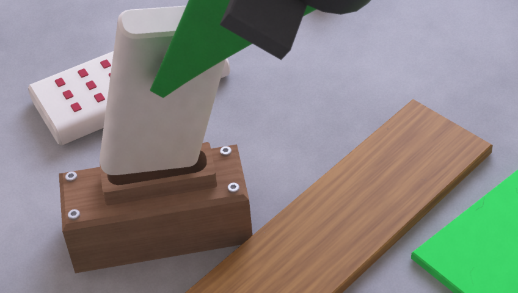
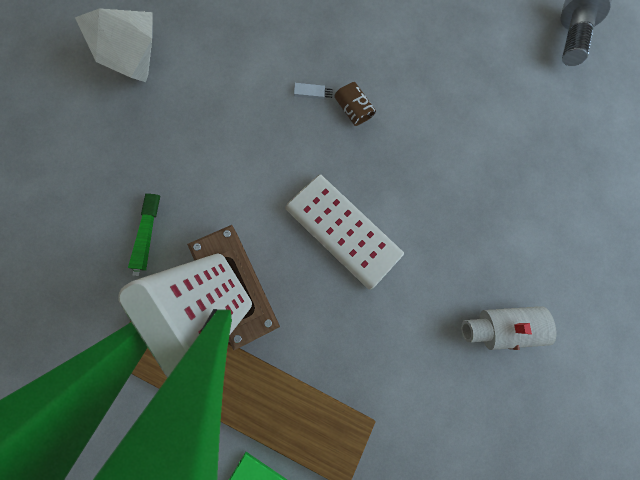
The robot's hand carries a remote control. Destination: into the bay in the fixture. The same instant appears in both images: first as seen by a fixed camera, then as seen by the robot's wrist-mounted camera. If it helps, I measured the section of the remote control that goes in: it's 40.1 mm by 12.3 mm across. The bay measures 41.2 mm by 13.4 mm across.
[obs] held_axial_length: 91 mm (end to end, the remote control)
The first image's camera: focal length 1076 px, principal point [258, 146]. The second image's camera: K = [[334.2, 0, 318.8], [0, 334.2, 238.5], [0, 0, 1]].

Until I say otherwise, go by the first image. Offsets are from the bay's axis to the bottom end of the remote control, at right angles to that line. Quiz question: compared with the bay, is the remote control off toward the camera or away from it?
Toward it
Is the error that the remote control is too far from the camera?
No
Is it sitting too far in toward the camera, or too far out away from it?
Too far in toward the camera
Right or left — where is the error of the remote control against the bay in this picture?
Left
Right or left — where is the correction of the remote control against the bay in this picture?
Right
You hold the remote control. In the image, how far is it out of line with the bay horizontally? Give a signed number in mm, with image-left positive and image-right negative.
+2.6 mm
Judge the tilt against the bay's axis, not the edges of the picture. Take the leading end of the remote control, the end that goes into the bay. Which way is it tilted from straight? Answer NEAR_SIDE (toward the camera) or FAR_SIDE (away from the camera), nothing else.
FAR_SIDE
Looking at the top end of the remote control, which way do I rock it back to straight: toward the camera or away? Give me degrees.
Away from the camera, 13.2°
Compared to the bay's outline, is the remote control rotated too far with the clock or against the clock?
against
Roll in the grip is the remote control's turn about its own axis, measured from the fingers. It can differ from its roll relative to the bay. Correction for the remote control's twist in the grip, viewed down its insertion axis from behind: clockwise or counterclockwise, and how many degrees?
Clockwise 30.9°
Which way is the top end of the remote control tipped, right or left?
It's tipped right.
